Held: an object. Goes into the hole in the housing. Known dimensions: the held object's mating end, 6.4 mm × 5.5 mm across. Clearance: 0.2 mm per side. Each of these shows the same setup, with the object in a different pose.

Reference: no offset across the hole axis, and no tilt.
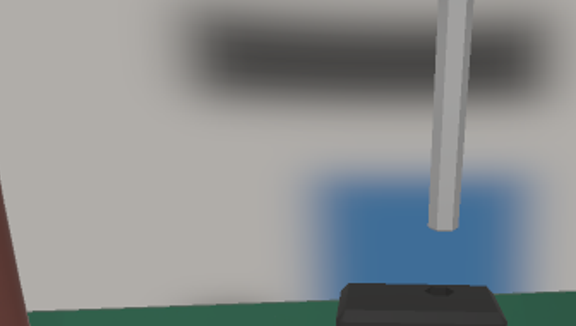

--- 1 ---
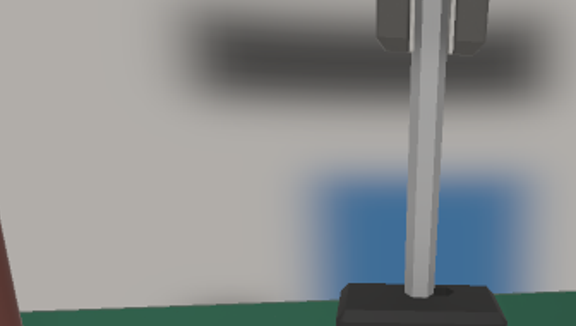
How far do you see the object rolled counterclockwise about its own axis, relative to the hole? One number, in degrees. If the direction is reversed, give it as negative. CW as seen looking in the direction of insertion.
0

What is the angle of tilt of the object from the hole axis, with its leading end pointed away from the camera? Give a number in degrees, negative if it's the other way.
0

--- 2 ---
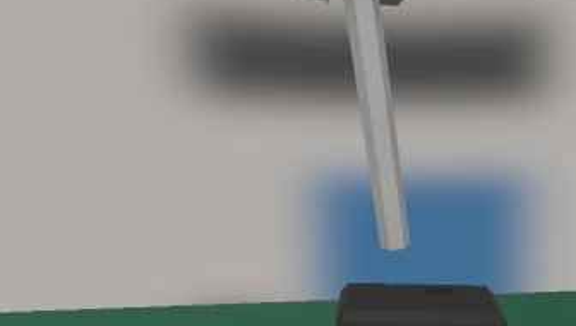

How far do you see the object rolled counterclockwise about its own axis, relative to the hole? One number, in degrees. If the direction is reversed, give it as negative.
6

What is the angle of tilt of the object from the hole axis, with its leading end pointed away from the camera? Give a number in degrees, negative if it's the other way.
0

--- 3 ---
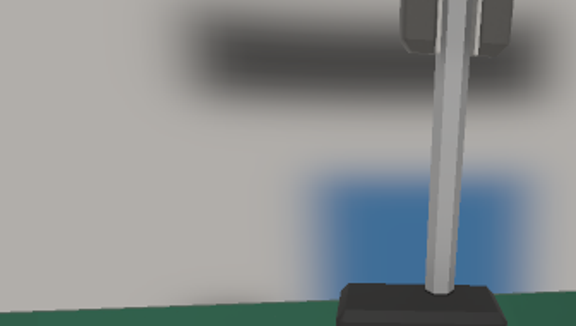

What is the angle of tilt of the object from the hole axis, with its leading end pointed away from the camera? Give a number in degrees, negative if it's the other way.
0

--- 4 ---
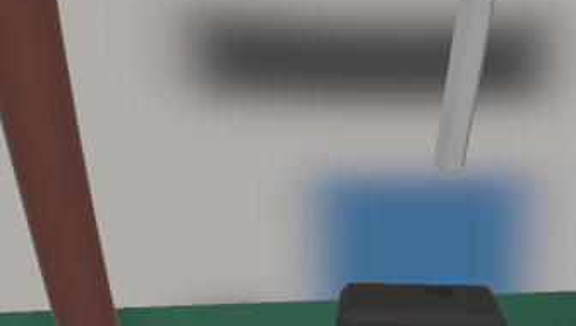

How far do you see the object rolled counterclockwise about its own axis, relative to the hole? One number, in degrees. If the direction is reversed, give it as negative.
12

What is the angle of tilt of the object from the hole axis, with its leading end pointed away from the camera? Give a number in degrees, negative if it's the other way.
10

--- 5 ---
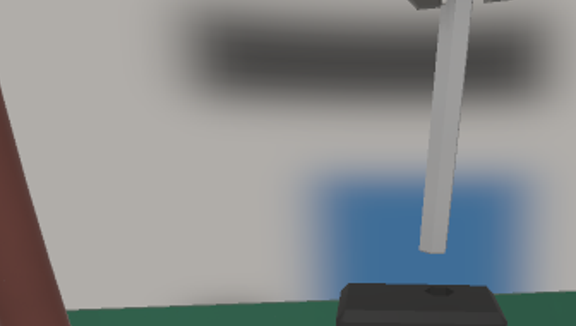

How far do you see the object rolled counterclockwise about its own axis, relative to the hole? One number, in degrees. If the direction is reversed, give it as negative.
19

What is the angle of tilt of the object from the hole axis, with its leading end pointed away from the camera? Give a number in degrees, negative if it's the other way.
-2

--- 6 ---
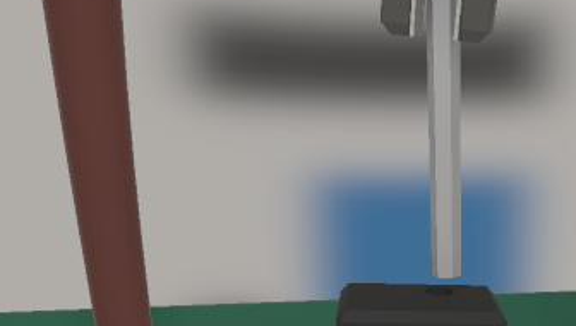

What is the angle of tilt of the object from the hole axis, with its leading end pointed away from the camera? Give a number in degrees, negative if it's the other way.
-6

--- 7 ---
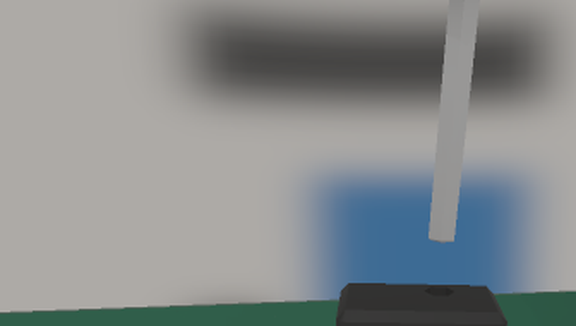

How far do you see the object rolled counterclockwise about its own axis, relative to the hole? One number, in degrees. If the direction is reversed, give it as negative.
23

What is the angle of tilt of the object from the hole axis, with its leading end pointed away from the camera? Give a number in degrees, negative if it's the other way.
0
